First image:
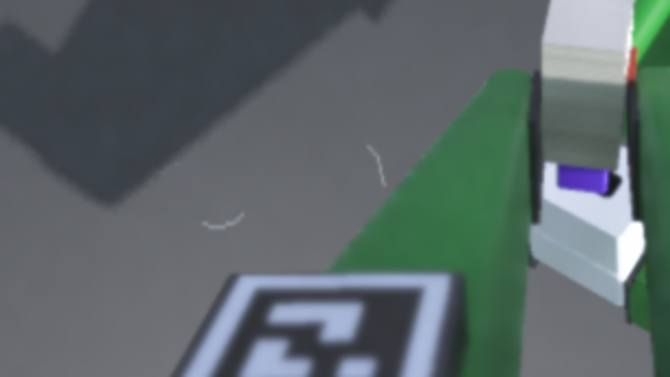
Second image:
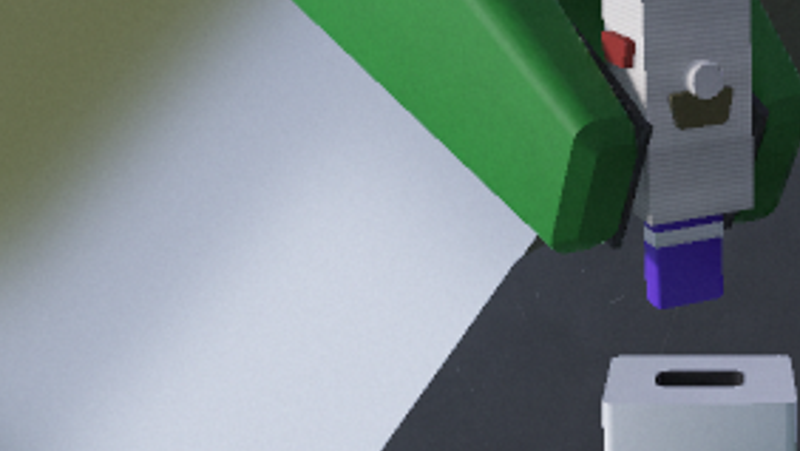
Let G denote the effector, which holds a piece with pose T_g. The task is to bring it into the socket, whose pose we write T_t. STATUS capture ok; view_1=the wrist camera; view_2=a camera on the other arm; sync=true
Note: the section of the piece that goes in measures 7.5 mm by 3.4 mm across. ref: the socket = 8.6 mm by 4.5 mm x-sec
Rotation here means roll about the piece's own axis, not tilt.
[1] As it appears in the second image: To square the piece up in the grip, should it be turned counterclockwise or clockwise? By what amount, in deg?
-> Counterclockwise, 7 degrees
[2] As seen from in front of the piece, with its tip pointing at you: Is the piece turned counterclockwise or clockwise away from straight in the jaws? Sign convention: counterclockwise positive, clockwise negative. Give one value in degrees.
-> 7
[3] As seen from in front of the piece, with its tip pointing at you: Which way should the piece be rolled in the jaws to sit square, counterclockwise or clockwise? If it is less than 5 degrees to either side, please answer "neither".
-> Clockwise
